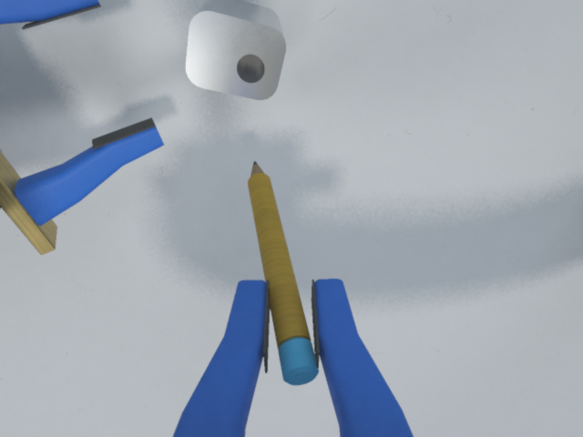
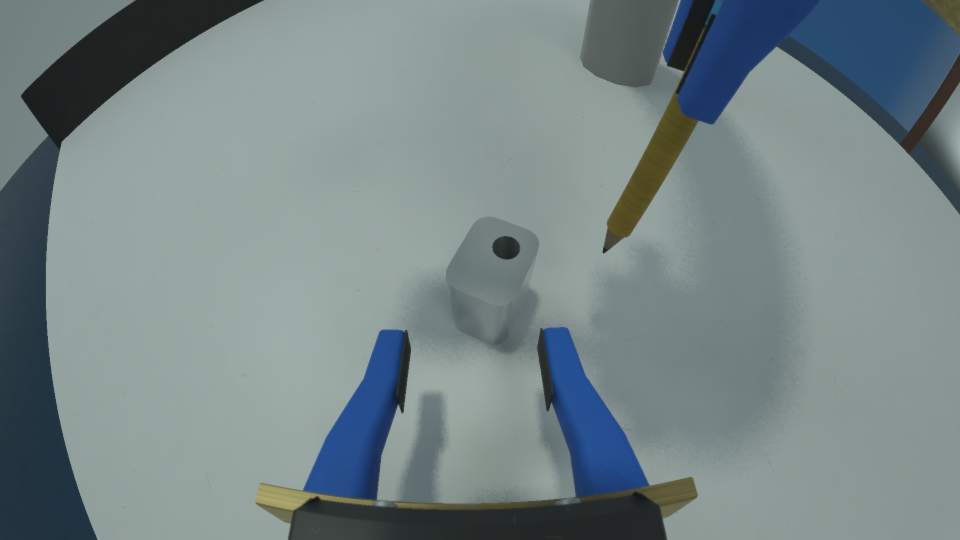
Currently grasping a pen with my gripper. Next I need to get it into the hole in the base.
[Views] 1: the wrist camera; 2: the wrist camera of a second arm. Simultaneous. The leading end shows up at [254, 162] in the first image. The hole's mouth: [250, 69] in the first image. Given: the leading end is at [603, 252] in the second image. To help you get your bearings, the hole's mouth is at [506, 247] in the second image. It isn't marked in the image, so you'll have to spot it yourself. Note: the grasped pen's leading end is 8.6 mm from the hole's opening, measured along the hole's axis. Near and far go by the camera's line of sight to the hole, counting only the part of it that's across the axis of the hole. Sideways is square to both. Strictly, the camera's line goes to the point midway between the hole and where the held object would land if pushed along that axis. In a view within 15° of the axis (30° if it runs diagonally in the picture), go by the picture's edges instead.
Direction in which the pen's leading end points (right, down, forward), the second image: [-0.13, 0.57, 0.81]
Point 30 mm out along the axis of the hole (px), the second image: [511, 198]
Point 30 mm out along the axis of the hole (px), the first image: [250, 94]
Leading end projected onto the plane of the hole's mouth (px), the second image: [597, 264]

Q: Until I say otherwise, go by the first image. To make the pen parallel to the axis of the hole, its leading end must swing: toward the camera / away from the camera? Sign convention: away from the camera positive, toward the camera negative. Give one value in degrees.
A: 7

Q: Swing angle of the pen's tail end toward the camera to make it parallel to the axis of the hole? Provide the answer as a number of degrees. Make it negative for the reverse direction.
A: 7

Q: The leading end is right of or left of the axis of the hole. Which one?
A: Right

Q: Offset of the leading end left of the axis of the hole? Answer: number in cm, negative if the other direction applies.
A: -0.18

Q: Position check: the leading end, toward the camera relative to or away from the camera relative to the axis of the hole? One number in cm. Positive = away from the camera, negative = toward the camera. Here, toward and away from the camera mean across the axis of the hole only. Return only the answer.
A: 3.76

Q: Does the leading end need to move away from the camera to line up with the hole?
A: No
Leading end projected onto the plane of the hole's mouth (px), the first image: [254, 153]

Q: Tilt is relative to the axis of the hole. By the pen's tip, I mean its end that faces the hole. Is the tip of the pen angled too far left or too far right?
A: Too far left

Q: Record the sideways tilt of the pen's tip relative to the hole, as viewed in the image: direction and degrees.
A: Left, 7°
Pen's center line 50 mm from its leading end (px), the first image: [272, 243]
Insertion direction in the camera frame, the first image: [-0.08, -0.60, 0.80]
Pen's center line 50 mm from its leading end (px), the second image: [663, 150]

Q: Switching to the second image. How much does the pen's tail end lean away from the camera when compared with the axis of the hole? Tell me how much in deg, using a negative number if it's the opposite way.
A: 8

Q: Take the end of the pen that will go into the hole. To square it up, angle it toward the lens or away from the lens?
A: Away from the lens
